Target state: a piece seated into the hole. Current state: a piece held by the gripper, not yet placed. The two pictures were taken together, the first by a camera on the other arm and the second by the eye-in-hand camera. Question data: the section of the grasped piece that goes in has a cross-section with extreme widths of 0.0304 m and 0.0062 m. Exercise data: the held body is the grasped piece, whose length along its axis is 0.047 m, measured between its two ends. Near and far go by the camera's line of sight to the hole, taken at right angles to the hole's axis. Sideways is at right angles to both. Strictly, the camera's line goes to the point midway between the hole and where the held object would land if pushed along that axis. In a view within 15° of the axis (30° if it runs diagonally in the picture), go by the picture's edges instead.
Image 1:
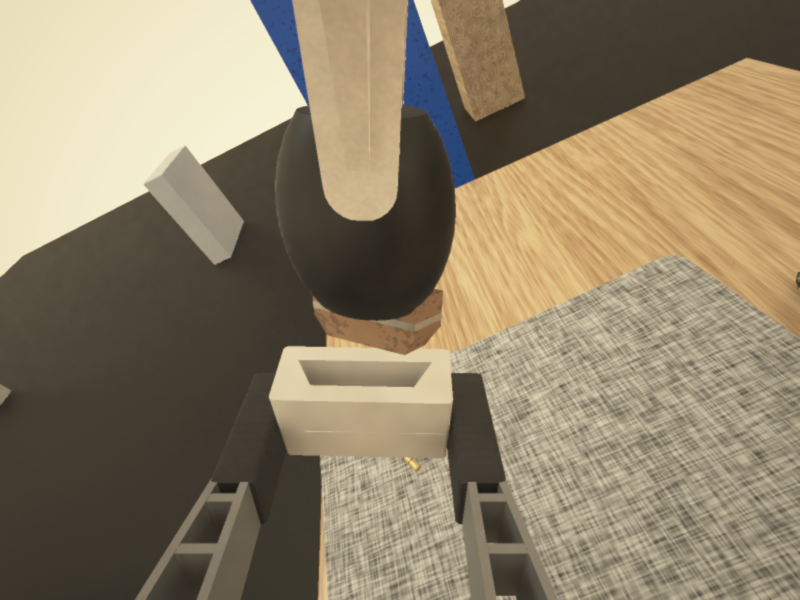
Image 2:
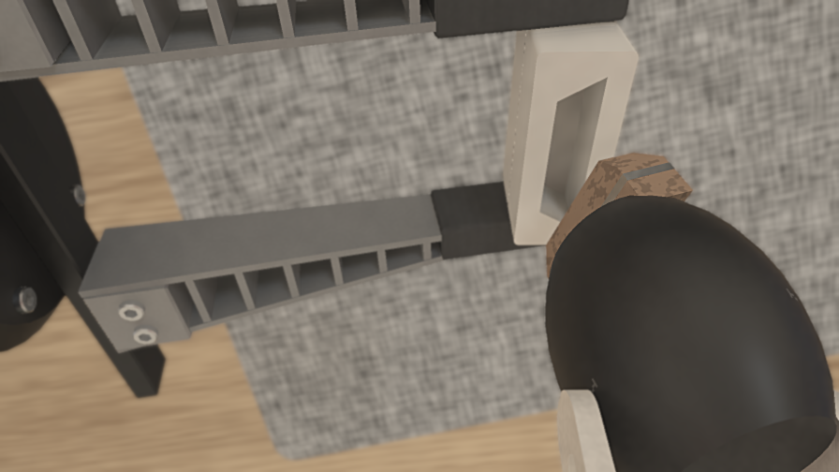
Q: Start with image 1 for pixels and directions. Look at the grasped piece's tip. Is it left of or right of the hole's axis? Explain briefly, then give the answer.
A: Tip at (369, 338), hole at (363, 373)
Gap along the axis ≈ 11.1 mm
Pushed straight in, it lands at (372, 371)
Its miss has a component of 8.9 px right
Scale that way ≈ 4.21 px/mm
Offset = 8.9 / 4.21 = 2.1 mm
=> Right
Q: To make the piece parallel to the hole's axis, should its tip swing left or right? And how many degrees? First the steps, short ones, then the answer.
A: Tip at (369, 338)
20 mm back along its center line: (366, 257)
If it were straight, that would be at (364, 266)
The difference has a component of 3.0 px right
At about 5.15 px/mm, that's 3.0 / 5.15 = 0.6 mm
Its back end leans asin(0.6 / 20) = 2° that way, so its tip points left
=> Right, 2 degrees
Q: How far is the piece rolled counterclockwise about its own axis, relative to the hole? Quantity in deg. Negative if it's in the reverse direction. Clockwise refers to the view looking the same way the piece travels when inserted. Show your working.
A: Across its tip, its midline runs from (324, 327) to (418, 351)
Matched to the hole, that would run from (317, 337) to (421, 339)
So it's rolled about 20° clockwise
=> -20
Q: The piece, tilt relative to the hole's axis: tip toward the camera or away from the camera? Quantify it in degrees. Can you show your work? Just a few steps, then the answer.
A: If it were straight, the piece would be seen about 44° from end-on
It's seen about 54° from end-on
Its back end leans 54 - 44 = 10° away from the camera, so its tip points toward the camera
=> Toward, 10 degrees
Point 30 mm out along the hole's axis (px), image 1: (354, 272)
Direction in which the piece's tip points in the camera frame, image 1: [0.00, 0.85, 0.52]
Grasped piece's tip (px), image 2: (582, 207)
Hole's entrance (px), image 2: (568, 161)
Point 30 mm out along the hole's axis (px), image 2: (607, 279)
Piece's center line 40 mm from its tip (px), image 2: (708, 416)
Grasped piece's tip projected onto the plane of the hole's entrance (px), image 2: (570, 170)
